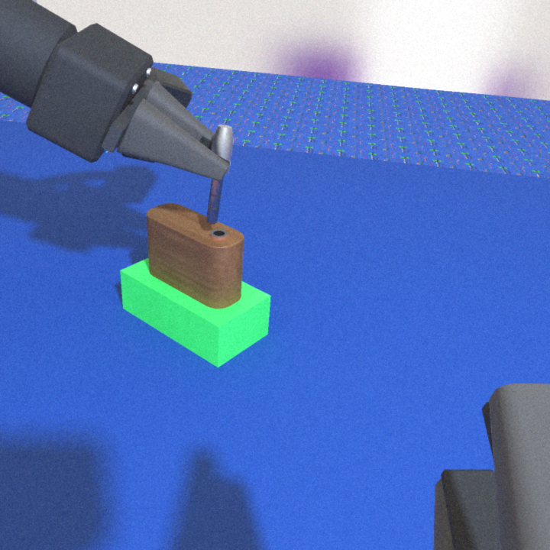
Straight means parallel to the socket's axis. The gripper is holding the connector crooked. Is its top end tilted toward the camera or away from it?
away

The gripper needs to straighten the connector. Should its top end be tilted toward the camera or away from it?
toward

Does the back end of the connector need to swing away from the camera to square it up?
No

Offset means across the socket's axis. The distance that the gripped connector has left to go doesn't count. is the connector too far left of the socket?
yes

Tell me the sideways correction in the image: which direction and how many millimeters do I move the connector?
Right, 4 mm

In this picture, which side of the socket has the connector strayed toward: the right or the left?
It has strayed toward the left.

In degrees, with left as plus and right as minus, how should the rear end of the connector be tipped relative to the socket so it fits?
+7°

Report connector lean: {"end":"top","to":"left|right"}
{"end":"top","to":"right"}
